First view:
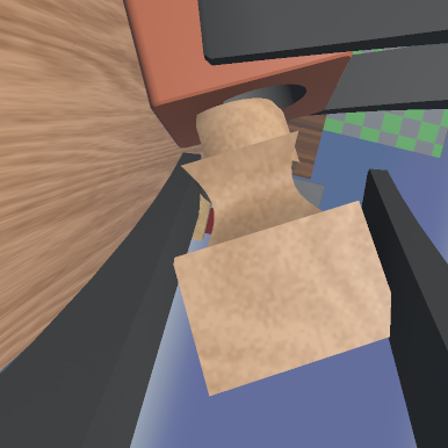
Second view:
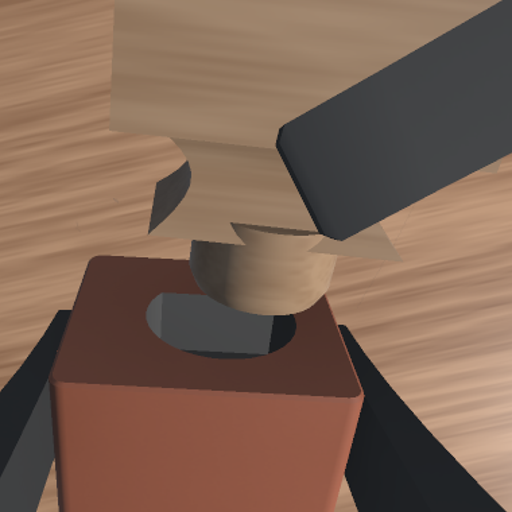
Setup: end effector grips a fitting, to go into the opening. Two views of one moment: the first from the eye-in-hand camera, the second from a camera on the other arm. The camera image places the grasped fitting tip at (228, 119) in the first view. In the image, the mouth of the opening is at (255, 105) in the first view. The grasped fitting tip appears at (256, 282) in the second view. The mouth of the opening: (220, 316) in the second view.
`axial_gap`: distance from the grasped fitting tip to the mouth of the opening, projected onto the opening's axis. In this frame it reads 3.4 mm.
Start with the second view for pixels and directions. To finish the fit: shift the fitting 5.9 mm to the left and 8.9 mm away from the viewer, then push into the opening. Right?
Not yet. That move goes the wrong way. Swing the fitting's back end 3° to the left, pivoting on its tip. Move the fitting 5.9 mm to the left and 8.9 mm toward the viewer. Then push it straight in.
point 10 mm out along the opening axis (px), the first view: (266, 141)
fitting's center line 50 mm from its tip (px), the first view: (289, 318)
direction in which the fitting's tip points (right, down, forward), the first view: [-0.30, -0.94, 0.19]
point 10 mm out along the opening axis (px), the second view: (225, 268)
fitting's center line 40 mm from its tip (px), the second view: (299, 63)
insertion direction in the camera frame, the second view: [-0.05, 0.85, 0.52]
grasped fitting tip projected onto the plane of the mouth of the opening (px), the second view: (254, 297)
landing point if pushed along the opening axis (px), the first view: (224, 106)
